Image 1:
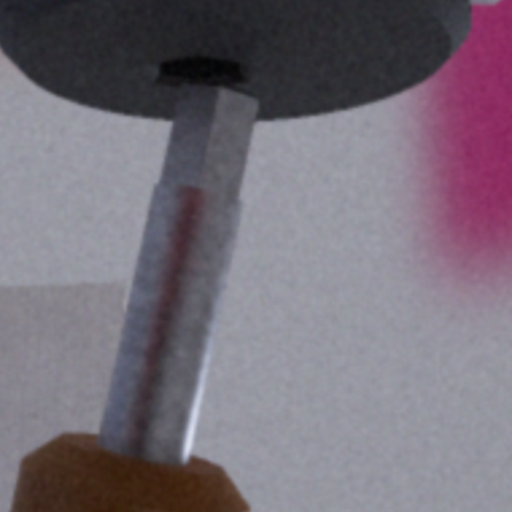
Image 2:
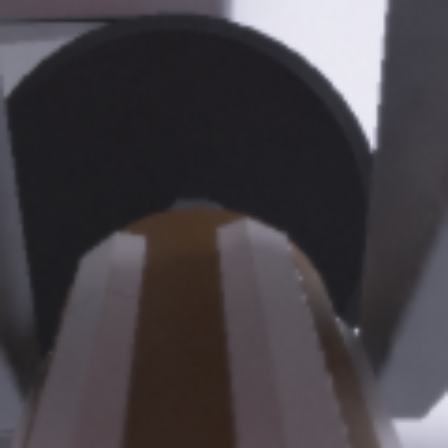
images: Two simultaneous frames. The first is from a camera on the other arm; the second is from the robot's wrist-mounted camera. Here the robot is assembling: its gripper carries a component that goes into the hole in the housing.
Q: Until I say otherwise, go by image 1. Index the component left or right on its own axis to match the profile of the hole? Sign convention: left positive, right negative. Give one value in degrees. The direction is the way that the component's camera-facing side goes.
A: +2
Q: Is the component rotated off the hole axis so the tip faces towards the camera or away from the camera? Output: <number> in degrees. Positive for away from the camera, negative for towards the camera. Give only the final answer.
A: -5
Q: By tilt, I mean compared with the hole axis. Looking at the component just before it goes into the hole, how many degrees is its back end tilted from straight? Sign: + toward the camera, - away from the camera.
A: -5°
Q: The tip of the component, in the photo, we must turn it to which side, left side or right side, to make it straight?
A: left
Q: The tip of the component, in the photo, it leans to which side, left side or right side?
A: right
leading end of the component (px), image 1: (221, 91)
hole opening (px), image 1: (199, 74)
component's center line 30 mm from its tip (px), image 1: (153, 404)
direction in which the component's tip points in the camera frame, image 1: [0.21, -0.94, 0.27]
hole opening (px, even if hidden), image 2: (196, 254)
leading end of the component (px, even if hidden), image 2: (195, 234)
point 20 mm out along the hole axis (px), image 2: (181, 257)
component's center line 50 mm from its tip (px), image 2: (199, 396)
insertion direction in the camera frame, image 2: [0.07, -0.14, 0.99]
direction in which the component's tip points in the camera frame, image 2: [0.00, -0.36, 0.93]
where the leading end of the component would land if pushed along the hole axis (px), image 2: (196, 234)
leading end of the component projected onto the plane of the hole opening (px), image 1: (220, 73)
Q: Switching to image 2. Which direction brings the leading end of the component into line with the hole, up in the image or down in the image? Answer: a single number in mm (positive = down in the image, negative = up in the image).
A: +2
